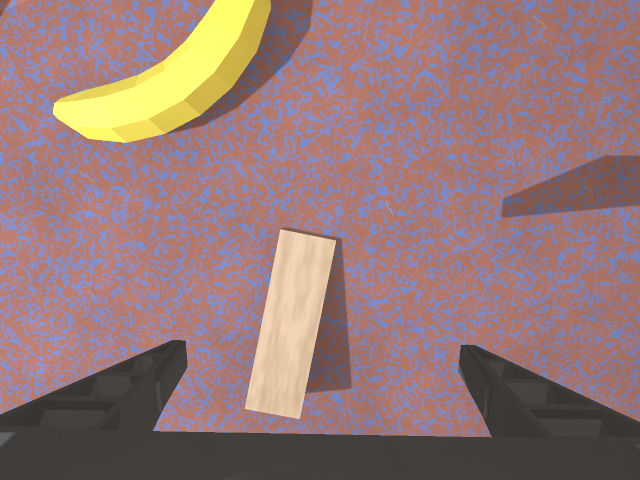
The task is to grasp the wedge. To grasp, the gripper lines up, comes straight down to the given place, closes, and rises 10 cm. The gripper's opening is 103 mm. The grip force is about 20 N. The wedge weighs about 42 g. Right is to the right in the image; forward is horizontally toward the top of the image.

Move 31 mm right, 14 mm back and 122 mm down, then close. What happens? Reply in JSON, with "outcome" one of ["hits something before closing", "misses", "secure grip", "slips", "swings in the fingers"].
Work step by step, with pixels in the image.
Open fingertips: [292, 279] and [448, 281]
Their height above the table: 6 mm
Way in: a finger hits the wedge at [283, 289].
Answer: {"outcome": "hits something before closing"}

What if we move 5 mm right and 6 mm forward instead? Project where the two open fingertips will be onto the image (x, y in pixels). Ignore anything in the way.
[200, 338] and [475, 342]

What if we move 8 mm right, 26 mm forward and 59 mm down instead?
[236, 246] and [444, 249]

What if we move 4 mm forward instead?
[186, 345] and [459, 349]
